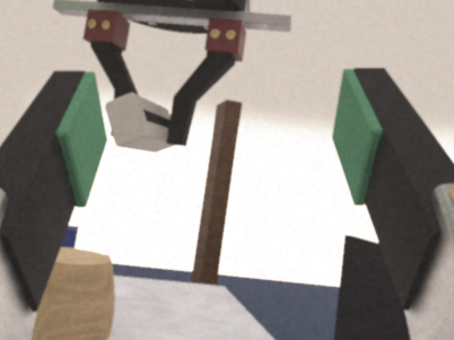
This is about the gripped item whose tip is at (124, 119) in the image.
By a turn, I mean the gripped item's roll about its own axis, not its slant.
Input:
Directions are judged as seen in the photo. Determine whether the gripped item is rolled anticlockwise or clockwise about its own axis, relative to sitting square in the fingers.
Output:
anticlockwise
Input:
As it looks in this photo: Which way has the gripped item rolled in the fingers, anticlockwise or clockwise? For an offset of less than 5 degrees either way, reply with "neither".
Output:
anticlockwise
